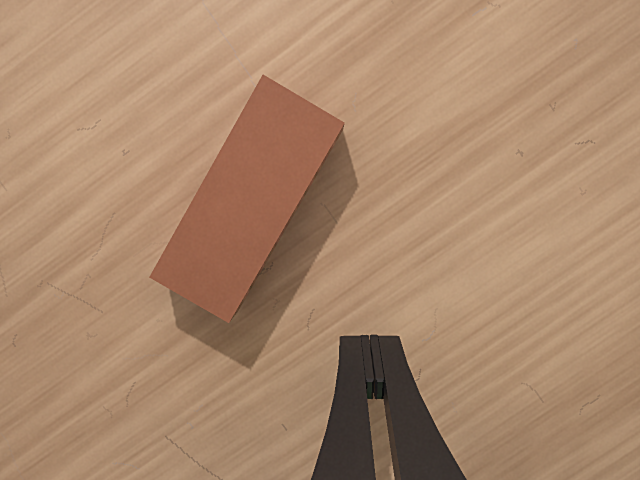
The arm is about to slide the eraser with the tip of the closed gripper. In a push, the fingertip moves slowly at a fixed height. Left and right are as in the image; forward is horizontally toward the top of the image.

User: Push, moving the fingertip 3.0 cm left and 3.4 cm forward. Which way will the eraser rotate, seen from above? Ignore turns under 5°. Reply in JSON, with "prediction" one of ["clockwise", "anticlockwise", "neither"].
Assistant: {"prediction": "clockwise"}
